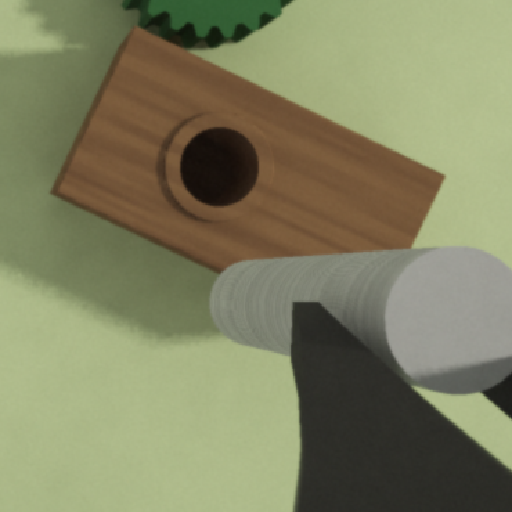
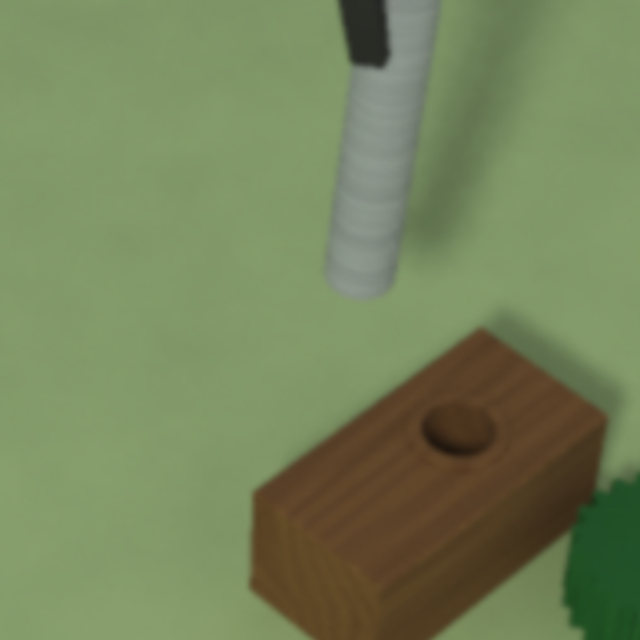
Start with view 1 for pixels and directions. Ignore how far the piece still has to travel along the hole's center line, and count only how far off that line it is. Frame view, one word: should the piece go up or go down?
up
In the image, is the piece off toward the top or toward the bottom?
Bottom
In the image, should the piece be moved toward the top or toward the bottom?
Top
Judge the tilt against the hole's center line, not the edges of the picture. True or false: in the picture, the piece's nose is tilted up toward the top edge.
False
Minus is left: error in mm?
-0.8 mm
